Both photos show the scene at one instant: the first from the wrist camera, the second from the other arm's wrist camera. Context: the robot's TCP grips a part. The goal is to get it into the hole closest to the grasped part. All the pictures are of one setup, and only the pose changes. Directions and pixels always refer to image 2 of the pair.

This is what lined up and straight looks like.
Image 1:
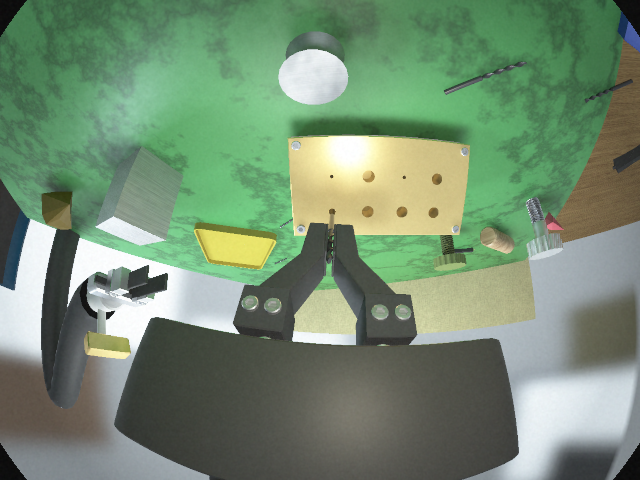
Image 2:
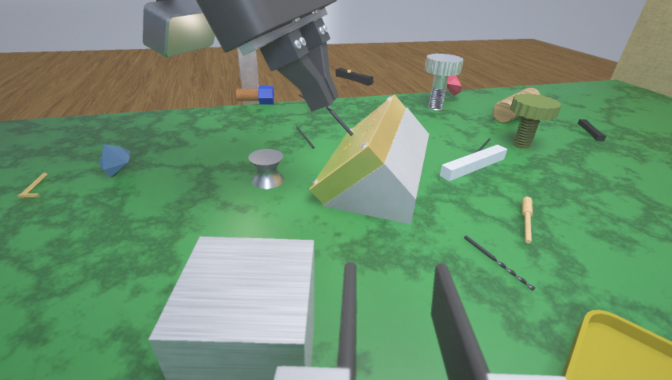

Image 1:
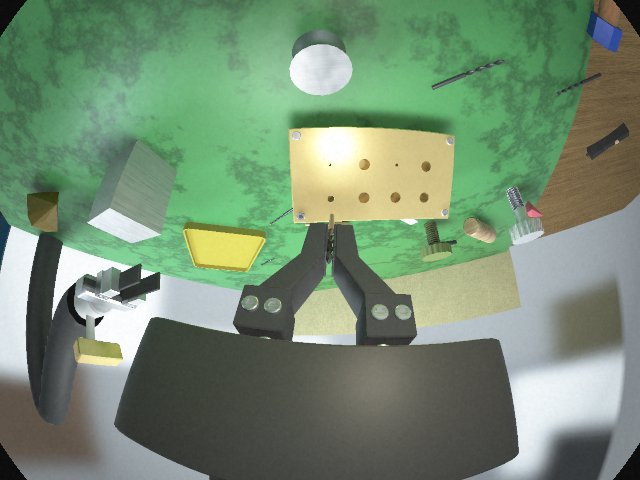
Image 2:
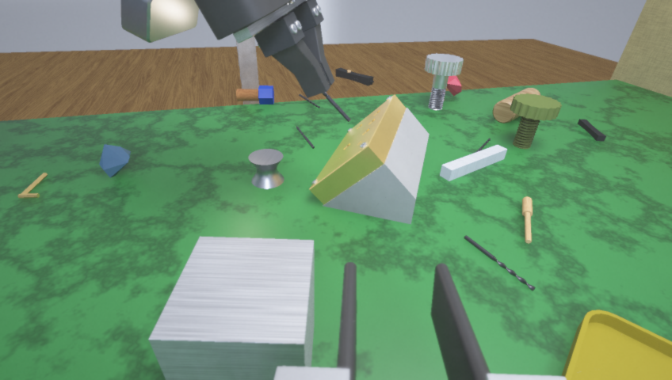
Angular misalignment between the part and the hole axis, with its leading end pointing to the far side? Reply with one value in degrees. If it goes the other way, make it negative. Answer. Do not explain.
6

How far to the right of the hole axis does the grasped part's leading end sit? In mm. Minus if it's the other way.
5.9

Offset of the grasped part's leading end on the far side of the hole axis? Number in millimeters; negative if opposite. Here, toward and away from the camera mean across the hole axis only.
-3.8

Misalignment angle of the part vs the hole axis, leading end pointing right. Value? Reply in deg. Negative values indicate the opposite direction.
1

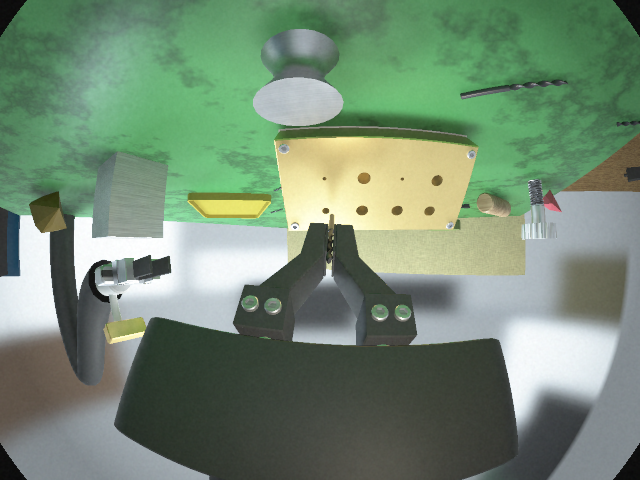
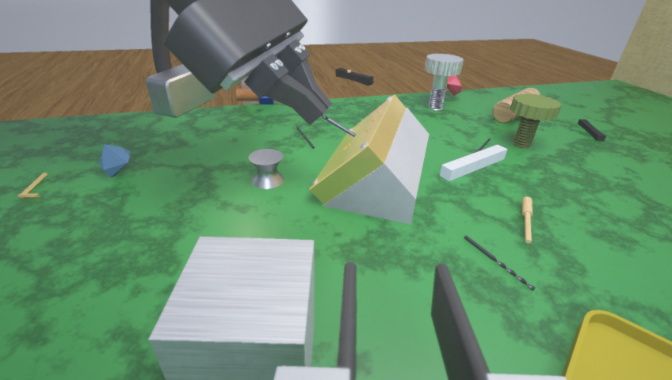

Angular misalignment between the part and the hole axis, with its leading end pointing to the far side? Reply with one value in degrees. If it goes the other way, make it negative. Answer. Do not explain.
-8

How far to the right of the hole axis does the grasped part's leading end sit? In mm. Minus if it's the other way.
1.4

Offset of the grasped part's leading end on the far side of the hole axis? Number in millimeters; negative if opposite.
3.9

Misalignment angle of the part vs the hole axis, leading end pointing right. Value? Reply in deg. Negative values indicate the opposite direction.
17

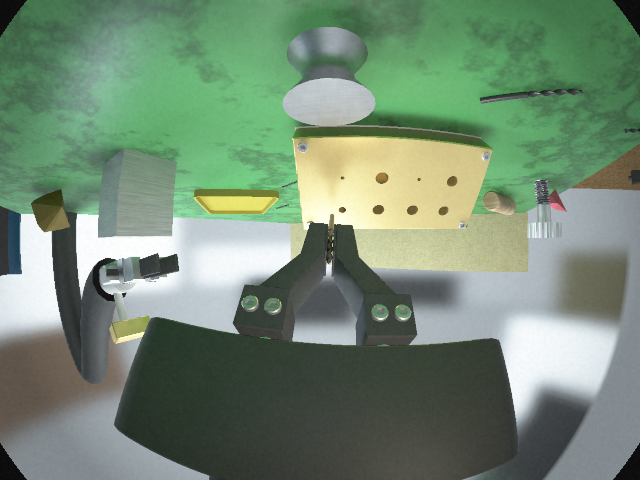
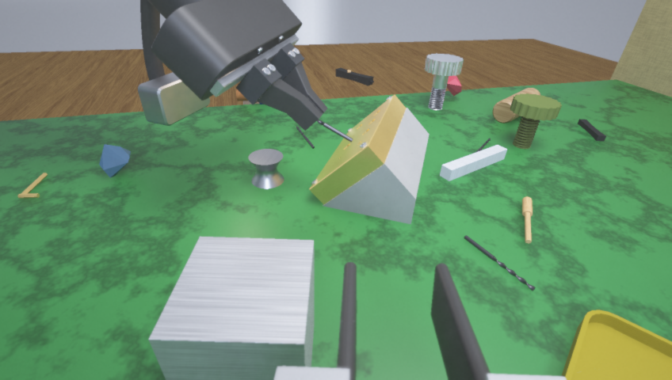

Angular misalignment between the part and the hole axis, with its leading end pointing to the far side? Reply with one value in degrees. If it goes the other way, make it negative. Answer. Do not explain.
-9

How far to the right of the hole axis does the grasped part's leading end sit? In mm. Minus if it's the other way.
-3.1

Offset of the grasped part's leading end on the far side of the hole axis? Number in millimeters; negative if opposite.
-6.0

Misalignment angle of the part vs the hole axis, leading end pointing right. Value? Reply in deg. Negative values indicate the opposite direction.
18

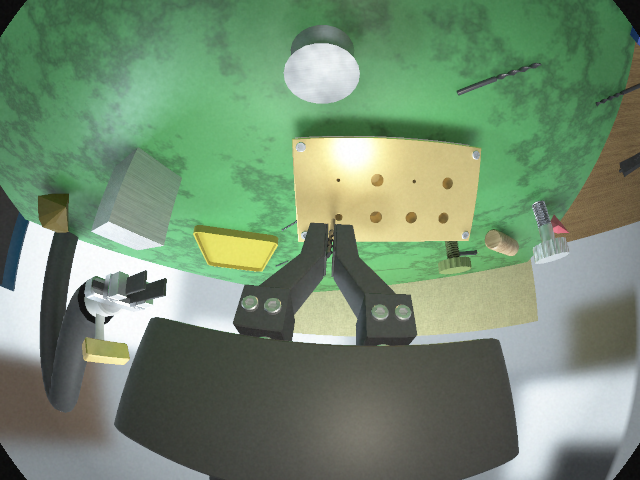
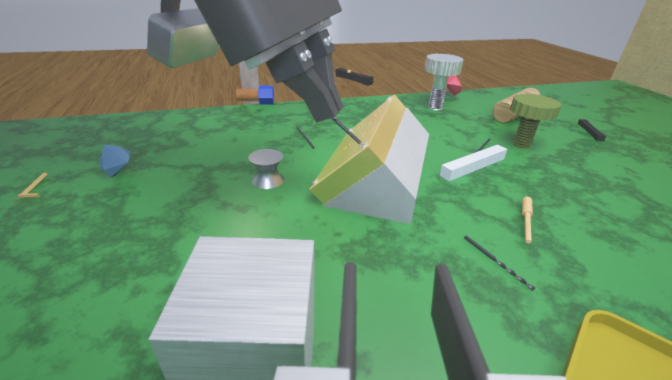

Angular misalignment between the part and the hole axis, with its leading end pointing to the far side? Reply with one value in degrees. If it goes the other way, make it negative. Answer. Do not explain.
-2

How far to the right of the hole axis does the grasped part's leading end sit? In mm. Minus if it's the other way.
0.5

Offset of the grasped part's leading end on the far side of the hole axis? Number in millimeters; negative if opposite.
-4.2

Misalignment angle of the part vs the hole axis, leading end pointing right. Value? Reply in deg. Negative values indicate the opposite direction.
5

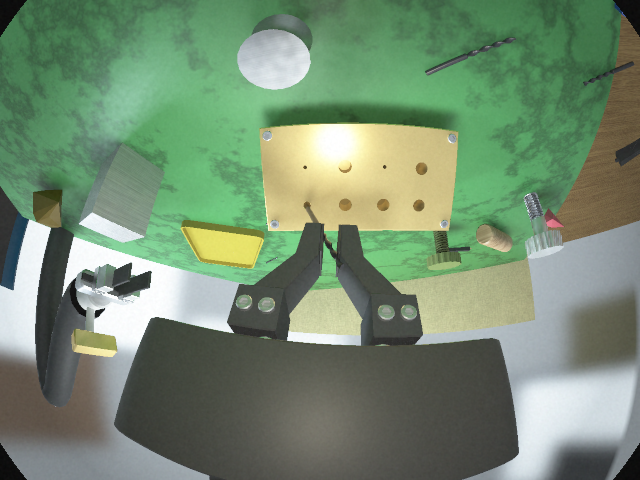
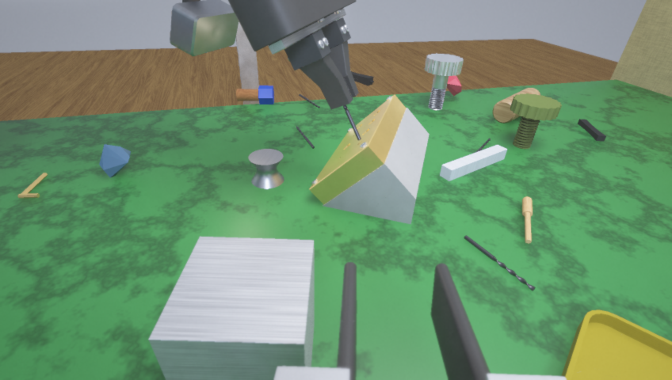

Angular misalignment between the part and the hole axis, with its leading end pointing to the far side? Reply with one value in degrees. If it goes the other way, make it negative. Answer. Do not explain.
-14

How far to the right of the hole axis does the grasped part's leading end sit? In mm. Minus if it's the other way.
1.8

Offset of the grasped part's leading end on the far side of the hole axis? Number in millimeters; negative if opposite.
-0.1

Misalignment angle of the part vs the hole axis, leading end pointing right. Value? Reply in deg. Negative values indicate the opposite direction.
-17
